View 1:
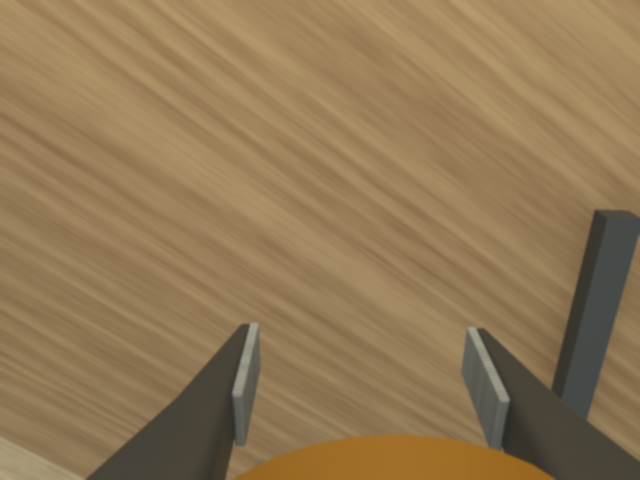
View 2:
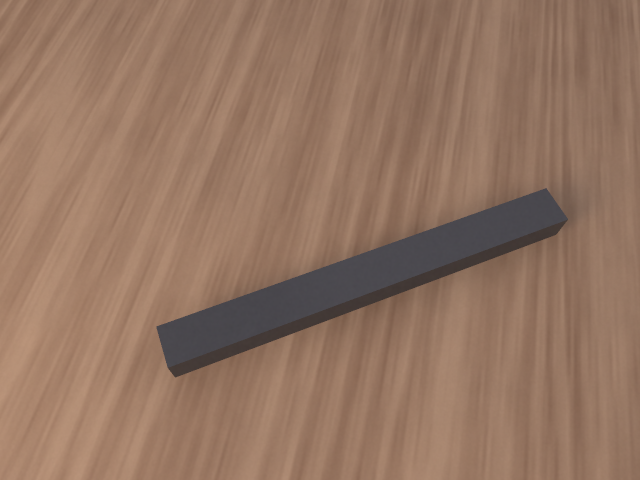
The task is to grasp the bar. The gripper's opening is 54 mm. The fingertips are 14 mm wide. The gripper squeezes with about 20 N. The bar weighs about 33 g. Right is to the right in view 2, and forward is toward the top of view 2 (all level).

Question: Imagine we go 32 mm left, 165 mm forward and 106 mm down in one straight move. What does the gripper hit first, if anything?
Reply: Nothing
